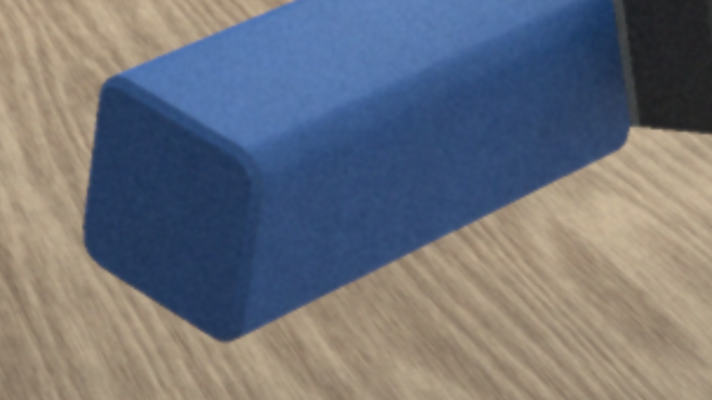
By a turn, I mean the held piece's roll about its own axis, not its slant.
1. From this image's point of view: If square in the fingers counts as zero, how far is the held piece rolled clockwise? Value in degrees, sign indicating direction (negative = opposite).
20
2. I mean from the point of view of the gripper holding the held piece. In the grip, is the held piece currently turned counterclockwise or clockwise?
counterclockwise
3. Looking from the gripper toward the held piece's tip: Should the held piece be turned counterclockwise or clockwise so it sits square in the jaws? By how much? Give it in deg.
clockwise, 20°
